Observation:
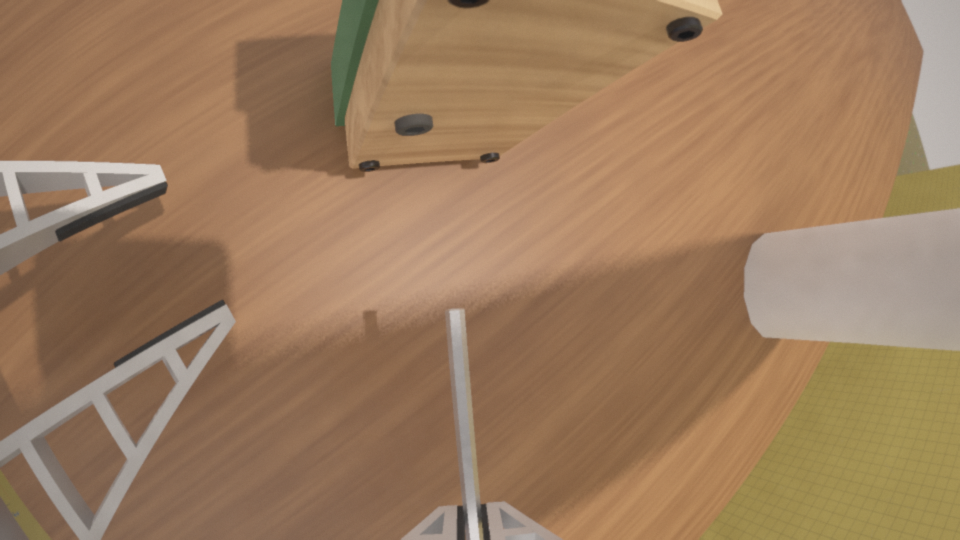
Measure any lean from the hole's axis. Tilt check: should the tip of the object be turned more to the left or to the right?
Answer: left
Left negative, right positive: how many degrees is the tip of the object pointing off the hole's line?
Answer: 4°
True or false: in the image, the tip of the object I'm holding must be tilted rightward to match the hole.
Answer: False
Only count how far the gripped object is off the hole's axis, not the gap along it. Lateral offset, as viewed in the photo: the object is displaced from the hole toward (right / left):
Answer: Right
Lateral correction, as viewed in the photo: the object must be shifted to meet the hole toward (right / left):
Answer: Left
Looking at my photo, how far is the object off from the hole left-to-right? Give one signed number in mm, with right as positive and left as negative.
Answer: +3.2 mm
